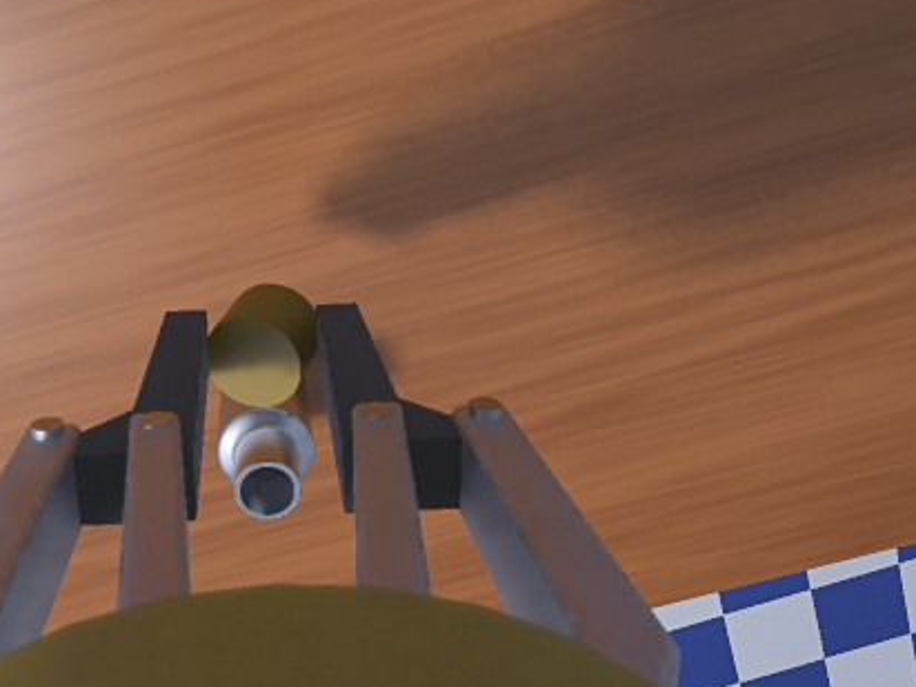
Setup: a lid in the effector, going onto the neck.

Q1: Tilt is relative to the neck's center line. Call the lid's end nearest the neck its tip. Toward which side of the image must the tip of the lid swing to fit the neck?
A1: Left

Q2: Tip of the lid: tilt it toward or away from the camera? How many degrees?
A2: Away, 6.9°

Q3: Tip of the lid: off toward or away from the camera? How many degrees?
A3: Toward, 6.9°

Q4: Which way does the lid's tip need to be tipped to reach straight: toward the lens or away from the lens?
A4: Away from the lens, by 6.9°.

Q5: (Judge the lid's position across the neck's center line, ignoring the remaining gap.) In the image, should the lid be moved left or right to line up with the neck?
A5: Left

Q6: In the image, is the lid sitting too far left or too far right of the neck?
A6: Right

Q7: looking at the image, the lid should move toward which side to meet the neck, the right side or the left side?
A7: the left side

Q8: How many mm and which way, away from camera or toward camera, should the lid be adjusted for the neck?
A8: 39 mm away from the camera.

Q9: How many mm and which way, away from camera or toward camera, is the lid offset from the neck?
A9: 39 mm toward the camera.

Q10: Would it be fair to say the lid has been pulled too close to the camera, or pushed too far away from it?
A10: pulled
